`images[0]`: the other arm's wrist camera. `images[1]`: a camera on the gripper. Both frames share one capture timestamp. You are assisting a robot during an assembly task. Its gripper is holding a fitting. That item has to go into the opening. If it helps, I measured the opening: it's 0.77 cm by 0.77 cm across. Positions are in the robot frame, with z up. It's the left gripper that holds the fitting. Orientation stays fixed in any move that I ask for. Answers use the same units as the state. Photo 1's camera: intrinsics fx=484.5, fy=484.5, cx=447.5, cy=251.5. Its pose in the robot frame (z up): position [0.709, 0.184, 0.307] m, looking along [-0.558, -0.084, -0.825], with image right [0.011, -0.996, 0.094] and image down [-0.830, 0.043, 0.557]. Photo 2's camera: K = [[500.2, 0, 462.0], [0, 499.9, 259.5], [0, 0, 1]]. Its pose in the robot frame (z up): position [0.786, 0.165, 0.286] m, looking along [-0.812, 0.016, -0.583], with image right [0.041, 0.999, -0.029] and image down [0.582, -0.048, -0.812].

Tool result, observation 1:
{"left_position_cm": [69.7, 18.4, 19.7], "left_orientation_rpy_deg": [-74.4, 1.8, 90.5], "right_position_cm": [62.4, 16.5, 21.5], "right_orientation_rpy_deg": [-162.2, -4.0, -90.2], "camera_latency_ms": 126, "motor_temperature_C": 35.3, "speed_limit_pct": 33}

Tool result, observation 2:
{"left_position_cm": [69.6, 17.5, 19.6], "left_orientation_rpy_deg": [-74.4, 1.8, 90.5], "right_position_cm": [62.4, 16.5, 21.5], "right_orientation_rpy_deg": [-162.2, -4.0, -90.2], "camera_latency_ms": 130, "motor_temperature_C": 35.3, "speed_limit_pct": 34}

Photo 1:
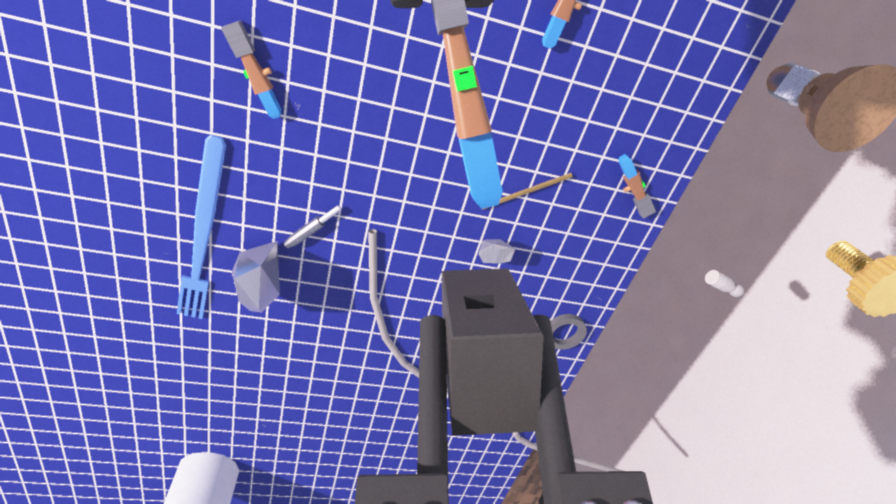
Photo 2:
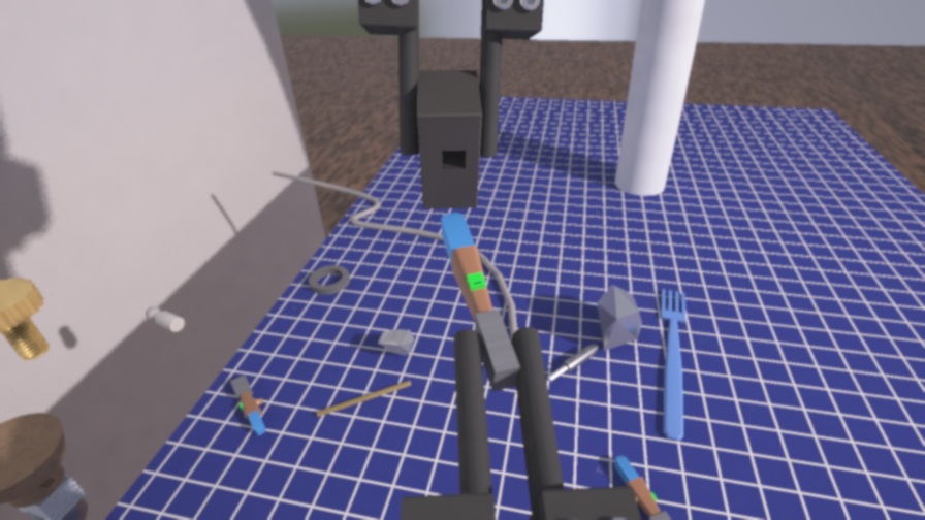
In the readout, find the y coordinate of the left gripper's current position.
17.5 cm
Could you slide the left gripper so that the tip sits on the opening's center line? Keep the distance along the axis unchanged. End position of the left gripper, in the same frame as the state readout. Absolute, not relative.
[69.7, 17.7, 19.9]
